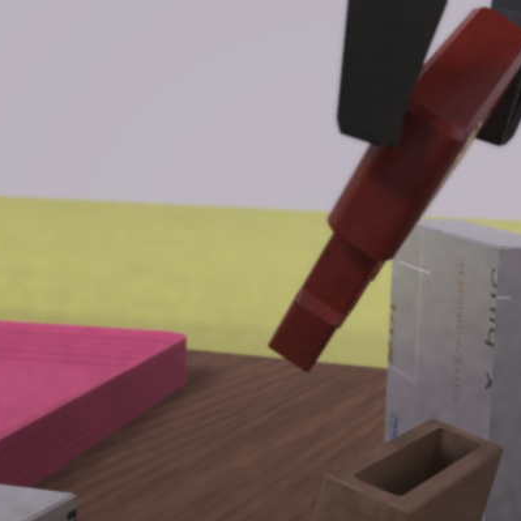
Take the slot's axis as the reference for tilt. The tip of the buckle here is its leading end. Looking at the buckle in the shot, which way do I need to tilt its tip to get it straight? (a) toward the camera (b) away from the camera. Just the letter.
a
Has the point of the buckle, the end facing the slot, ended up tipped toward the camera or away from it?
Away from it
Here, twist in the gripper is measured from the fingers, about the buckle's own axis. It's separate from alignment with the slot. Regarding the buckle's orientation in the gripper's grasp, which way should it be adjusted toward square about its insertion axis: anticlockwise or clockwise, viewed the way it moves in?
Clockwise
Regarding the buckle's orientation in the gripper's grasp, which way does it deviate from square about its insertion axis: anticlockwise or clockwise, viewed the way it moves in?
Anticlockwise
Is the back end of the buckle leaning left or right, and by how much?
Right, 14.1°
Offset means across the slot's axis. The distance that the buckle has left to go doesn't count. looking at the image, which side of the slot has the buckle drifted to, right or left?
left
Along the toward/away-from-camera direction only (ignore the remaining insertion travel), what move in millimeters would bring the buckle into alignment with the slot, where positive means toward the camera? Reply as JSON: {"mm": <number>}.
{"mm": 4.8}
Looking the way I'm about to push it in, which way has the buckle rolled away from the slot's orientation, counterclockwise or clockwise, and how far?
Counterclockwise, 12.9°.
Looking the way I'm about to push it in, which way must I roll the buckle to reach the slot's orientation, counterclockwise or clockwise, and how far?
Clockwise, 12.9°.
